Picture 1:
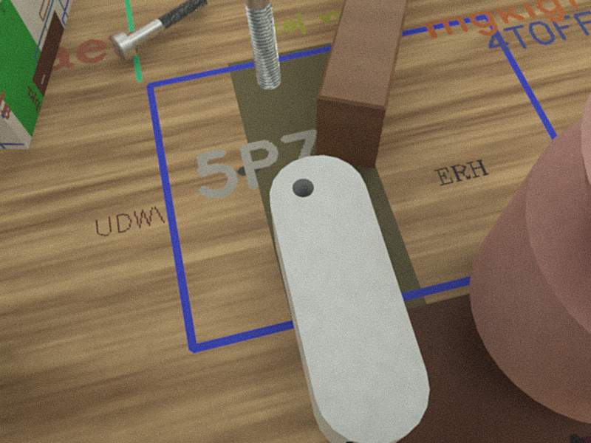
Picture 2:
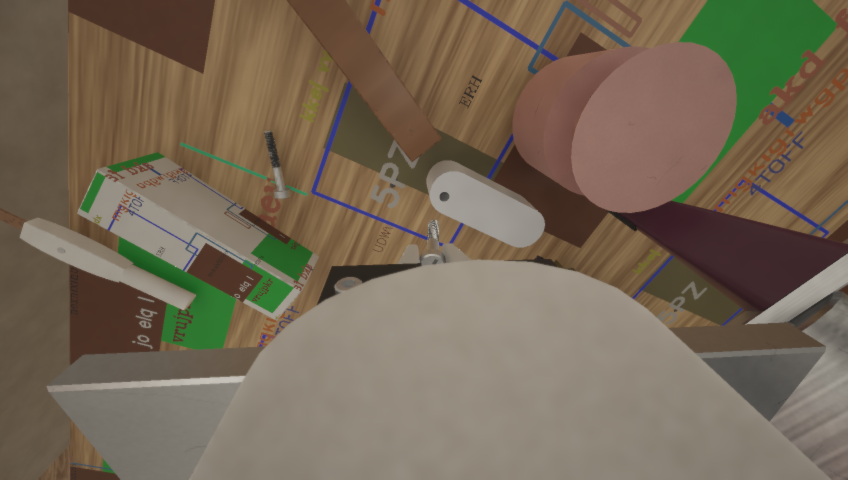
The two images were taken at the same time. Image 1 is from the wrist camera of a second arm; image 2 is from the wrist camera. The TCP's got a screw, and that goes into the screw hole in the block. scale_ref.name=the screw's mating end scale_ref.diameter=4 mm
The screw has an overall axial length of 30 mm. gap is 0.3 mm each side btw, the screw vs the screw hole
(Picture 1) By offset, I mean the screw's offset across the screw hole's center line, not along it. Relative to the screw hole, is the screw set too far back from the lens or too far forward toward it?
Too far back from the lens, 5 mm.

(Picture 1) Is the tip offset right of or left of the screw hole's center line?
left

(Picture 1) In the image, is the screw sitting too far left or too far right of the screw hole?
Left
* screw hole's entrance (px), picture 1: (303, 187)
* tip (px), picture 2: (433, 224)
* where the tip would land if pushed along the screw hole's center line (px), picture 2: (428, 199)

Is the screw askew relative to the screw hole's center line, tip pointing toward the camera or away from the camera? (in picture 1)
toward

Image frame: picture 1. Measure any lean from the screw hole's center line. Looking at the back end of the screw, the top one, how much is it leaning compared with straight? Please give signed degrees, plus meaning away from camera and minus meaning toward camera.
+5°
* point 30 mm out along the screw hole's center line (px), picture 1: (301, 94)
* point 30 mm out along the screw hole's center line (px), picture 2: (454, 224)
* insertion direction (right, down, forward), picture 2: [-0.06, -0.45, 0.89]
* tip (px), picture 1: (269, 81)
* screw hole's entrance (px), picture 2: (444, 196)
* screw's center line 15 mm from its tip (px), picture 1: (258, 5)
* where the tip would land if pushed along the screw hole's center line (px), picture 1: (277, 168)

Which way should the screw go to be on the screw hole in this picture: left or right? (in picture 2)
right

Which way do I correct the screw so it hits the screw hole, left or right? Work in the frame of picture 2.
right
